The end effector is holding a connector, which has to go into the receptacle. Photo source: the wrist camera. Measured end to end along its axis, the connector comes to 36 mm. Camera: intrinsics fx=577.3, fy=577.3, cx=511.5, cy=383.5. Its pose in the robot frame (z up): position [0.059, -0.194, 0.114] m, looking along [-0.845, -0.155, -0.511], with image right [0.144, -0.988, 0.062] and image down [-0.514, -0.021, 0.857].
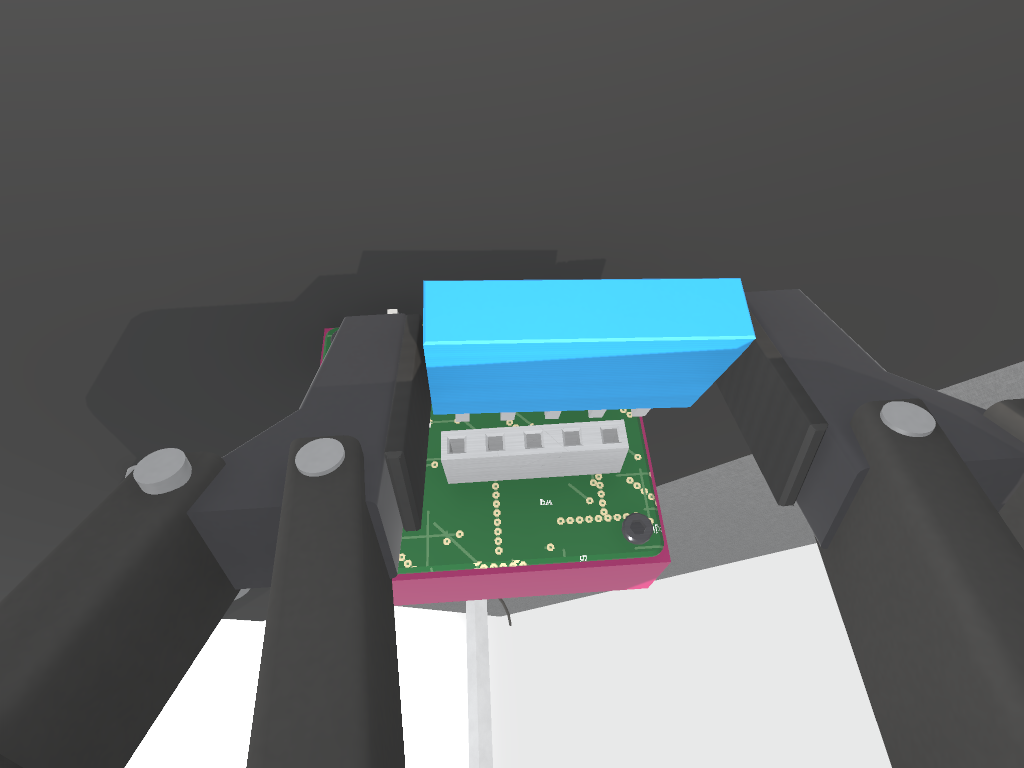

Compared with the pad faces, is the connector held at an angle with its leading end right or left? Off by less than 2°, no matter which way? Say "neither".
left

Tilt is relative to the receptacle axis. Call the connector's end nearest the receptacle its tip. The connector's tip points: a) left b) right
a

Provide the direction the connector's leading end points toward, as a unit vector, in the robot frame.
[-0.99, -0.08, -0.13]

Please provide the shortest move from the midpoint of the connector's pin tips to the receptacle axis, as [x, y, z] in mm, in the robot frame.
[-0.4, 2.7, -2.5]

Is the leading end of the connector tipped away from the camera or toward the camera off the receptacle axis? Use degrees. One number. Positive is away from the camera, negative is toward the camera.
6.5

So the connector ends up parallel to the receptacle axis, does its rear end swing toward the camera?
no

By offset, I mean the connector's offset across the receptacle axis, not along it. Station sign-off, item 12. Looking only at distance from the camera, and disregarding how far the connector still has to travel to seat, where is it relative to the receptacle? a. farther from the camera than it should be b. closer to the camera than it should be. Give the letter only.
b

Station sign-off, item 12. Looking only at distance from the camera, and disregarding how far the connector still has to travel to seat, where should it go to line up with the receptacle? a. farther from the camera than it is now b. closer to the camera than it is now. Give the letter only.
a

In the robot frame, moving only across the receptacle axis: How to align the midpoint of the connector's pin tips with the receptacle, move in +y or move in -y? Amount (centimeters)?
+y, 0.27 cm
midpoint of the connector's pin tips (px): (551, 412)
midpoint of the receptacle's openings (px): (533, 439)
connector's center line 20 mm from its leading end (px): (569, 364)
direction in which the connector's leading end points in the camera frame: [-0.07, 0.40, 0.91]
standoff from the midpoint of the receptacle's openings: 1.62 cm
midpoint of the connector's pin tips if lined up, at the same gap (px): (535, 401)
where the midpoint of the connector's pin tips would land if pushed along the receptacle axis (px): (548, 449)
